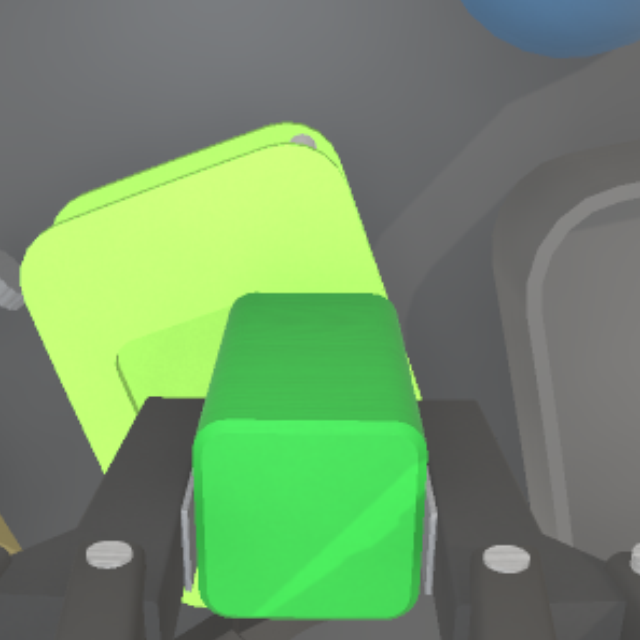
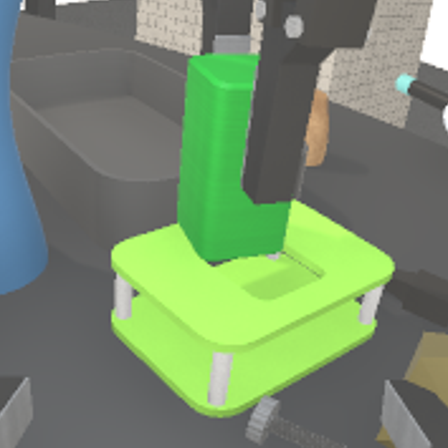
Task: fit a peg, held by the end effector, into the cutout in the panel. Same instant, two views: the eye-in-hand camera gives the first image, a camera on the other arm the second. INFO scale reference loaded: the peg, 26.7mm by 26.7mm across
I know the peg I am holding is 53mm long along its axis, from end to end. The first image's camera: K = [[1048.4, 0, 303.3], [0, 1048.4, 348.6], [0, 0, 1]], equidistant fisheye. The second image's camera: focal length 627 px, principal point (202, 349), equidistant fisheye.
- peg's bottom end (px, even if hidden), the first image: (312, 370)
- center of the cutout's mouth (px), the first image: (215, 396)
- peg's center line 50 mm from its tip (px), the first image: (309, 517)
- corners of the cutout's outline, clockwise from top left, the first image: (106, 349), (265, 293), (321, 441), (170, 490)
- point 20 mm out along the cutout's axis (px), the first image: (207, 449)
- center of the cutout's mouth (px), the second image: (264, 264)
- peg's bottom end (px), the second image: (228, 235)
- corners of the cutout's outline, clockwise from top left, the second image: (196, 255), (265, 231), (331, 274), (263, 304)
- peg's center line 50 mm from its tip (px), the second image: (248, 78)
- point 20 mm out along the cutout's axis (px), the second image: (275, 203)
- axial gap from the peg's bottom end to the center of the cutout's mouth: 1.0 mm
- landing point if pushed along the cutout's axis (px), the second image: (228, 238)
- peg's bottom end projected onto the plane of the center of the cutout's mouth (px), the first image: (312, 367)

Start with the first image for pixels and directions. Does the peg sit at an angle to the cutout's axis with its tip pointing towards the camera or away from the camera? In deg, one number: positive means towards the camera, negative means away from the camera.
-1

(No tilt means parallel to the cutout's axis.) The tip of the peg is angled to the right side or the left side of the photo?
It is angled to the right side.

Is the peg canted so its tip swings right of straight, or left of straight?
Right

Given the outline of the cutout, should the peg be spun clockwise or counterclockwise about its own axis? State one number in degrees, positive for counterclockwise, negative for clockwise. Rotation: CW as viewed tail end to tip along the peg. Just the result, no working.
20

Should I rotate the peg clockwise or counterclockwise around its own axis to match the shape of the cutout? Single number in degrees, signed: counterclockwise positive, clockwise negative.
20

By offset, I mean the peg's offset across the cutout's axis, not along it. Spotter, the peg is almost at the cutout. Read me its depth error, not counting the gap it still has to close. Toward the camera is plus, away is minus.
+5.8 mm

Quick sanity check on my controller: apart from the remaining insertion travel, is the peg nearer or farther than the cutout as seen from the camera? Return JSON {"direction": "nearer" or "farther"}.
{"direction": "nearer"}

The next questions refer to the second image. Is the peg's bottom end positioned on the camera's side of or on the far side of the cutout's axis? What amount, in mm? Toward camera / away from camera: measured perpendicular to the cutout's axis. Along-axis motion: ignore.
far side, 11.9 mm

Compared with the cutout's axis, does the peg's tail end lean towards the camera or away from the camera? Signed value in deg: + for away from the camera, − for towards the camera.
-2

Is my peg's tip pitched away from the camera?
Yes.
